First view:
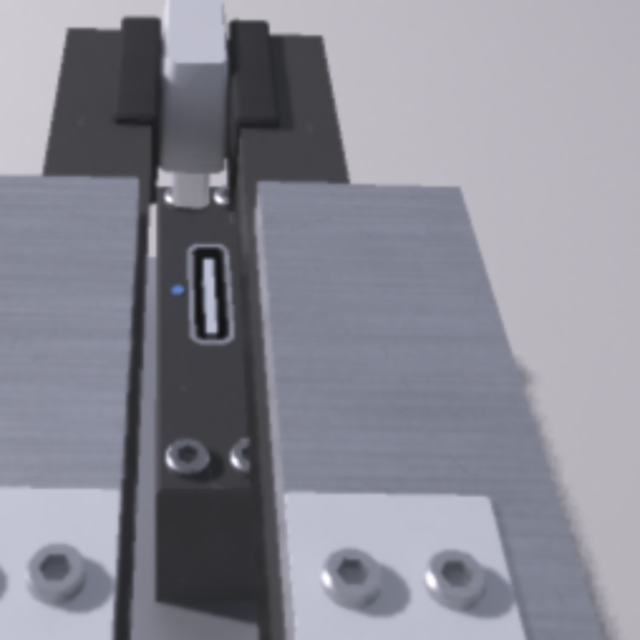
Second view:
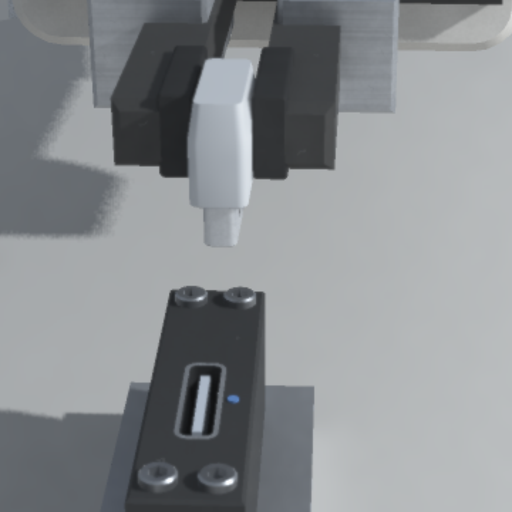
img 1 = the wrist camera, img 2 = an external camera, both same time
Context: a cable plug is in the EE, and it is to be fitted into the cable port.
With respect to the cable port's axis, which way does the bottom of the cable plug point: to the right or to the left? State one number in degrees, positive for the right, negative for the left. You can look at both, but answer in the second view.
1

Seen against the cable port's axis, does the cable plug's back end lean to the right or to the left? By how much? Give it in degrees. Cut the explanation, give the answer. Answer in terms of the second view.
1° left

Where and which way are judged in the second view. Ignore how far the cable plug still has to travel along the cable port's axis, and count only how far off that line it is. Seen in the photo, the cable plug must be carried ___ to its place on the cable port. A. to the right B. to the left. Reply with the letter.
B

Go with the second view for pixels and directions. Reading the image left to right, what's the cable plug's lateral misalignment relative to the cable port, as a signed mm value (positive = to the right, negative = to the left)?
+5 mm

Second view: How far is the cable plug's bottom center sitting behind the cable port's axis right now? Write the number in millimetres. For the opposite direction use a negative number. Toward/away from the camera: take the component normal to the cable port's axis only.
5

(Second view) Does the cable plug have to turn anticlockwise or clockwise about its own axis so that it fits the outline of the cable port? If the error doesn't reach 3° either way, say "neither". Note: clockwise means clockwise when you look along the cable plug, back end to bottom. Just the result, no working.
neither
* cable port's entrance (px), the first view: (210,291)
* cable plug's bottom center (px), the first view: (190,160)
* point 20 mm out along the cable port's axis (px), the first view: (213,205)
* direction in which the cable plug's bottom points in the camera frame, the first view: [-0.04, 0.79, 0.61]
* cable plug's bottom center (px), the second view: (226,217)
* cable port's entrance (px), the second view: (201,399)
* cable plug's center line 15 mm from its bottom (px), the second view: (224,137)
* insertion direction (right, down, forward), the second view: [-0.02, 0.89, 0.46]
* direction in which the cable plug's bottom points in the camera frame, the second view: [0.00, 0.89, 0.45]
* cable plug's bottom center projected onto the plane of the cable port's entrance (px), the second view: (227,383)
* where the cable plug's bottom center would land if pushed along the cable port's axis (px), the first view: (186,313)
